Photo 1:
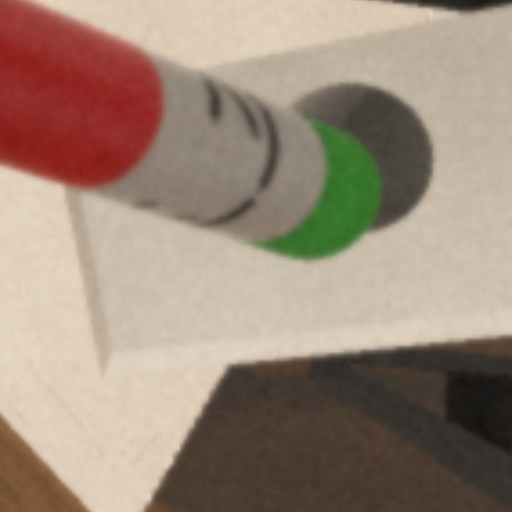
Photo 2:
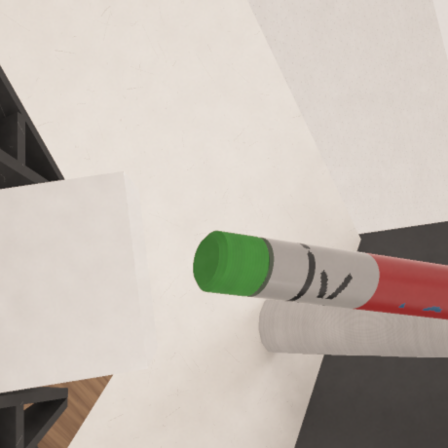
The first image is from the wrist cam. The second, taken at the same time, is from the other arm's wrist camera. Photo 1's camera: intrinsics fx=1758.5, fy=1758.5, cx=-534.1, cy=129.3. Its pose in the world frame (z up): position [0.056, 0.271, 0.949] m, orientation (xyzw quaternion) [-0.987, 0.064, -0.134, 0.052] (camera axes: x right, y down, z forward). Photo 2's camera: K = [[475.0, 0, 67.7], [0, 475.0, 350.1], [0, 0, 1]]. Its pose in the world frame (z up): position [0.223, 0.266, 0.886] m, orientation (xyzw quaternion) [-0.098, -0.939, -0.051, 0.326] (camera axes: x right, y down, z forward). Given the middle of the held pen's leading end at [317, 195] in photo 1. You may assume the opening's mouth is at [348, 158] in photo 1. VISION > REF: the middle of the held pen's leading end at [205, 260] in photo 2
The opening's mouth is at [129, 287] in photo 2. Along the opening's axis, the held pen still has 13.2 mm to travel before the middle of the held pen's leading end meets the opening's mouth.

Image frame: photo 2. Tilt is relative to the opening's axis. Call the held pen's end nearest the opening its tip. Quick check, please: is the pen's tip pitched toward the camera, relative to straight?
Yes

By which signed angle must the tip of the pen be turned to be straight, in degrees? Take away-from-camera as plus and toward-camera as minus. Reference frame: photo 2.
+12°

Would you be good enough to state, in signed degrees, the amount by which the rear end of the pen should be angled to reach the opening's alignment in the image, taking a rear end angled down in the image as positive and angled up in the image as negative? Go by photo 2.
-14°

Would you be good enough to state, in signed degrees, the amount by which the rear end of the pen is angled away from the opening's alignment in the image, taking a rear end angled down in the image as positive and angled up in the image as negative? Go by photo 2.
+14°
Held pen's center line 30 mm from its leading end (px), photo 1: [97, 114]
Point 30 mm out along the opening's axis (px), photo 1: [245, 174]
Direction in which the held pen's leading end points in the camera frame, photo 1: [0.77, 0.20, 0.60]
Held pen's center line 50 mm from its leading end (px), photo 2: [434, 291]
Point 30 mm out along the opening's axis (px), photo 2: [302, 260]
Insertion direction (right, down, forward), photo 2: [-0.99, 0.16, -0.03]
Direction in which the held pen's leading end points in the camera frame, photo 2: [-0.96, -0.07, -0.26]
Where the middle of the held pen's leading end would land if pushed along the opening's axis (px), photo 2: [127, 272]
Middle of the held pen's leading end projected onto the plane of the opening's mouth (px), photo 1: [357, 187]

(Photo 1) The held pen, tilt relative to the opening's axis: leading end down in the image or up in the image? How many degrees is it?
Down, 13°

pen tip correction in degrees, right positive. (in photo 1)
-13

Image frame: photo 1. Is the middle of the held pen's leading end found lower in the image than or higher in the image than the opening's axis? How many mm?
Lower, 2.3 mm

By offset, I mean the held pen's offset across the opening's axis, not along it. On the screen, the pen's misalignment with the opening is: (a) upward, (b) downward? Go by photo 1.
(b) downward
